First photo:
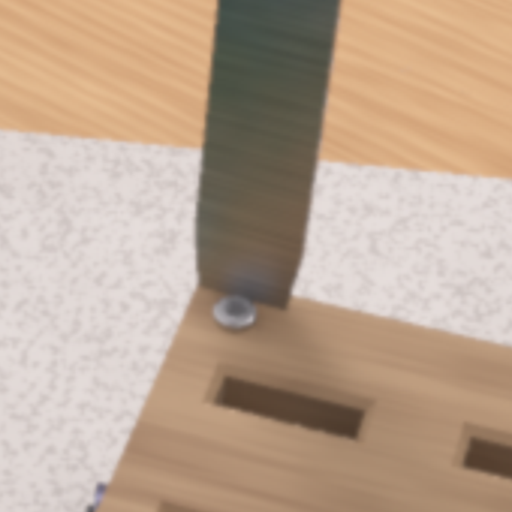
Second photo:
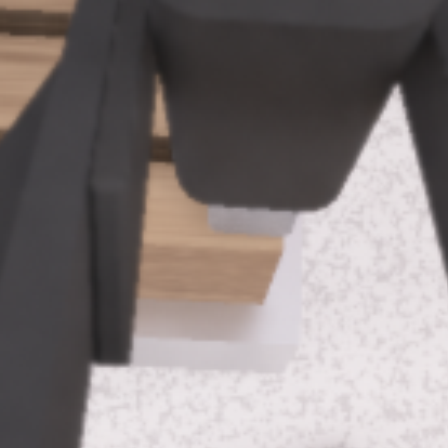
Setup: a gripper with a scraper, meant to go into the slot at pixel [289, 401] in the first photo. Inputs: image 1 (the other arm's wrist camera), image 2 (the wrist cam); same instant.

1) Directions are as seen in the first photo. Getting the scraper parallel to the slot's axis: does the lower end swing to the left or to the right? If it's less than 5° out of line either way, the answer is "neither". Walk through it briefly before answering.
Lower end at (242, 296)
30 mm back along its center line: (269, 75)
If it were straight, that would be at (252, 88)
The difference has a component of 15.9 px to the right
At about 9.95 px/mm, that's 15.9 / 9.95 = 1.6 mm
Its top leans asin(1.6 / 30) = 3° that way, so its lower end points to the left
Answer: neither
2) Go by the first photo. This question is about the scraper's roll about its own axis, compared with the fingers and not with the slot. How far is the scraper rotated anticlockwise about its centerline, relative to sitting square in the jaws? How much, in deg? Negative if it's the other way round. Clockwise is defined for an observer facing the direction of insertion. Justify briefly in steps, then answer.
Across its lower end, its midline runs from (198, 284) to (286, 309)
Square in the fingers, that would run from (197, 285) to (287, 307)
So it's rolled about 4° clockwise
Answer: -4
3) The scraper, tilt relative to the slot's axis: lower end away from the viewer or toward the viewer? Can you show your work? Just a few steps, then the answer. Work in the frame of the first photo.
Lower end at (242, 296)
30 mm back along its center line: (269, 75)
If it were straight, that would be at (252, 88)
The difference has a component of 15.0 px away from the viewer
At about 6.35 px/mm, that's 15.0 / 6.35 = 2.4 mm
Its top leans asin(2.4 / 30) = 5° that way, so its lower end points toward the viewer
Answer: toward
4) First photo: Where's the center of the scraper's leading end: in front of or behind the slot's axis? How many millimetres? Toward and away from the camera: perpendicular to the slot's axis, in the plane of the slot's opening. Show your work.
The first photo: lower end at (242, 296), slot at (289, 401)
The second photo: lower end at (249, 232), slot at (193, 149)
Let g be the gap along the axis, d the offset away from the first photo's camera, and s the offset to the right in the first photo
s ≈ -5.8 mm
In the first photo it looks 11.1 mm out along the axis: 0.66 g + 0.75 d + 0.02 s = 11.1
In the second photo it looks -12.1 mm out along the axis: 0.26 g - 0.93 d - 0.26 s = -12.1
Solving: g = 0.3 mm, d = 14.7 mm
Answer: behind, 14.7 mm
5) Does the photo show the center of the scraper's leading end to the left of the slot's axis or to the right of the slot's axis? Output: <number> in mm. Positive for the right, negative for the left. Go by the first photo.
-5.8
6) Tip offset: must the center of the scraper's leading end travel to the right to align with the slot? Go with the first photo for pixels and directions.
yes
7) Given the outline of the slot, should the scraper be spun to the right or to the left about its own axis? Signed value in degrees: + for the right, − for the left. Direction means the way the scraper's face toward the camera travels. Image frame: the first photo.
+2
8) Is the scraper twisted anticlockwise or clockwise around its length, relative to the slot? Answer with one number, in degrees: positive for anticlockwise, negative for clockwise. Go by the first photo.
-2
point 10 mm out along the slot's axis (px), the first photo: (294, 337)
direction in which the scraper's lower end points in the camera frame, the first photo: [-0.05, 0.76, 0.65]
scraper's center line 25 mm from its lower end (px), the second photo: (252, 211)
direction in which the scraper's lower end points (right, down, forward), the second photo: [0.03, 0.27, 0.96]
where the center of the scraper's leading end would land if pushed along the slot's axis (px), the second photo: (249, 233)
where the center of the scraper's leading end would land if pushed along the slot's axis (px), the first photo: (242, 298)
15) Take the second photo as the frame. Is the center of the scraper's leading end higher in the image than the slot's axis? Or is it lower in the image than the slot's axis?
lower
